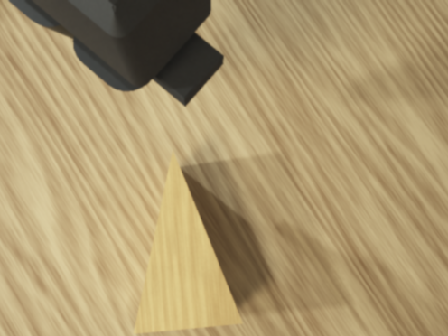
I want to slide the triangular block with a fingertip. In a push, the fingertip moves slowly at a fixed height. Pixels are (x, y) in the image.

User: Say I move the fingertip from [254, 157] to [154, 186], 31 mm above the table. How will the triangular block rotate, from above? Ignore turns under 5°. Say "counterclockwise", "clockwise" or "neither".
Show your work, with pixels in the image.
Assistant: In the image, it goes mostly left.
The center of mass is at [185, 265].
The push's line passes above the center of mass.
Pushing left, above the center of mass, turns it counterclockwise.
Answer: counterclockwise
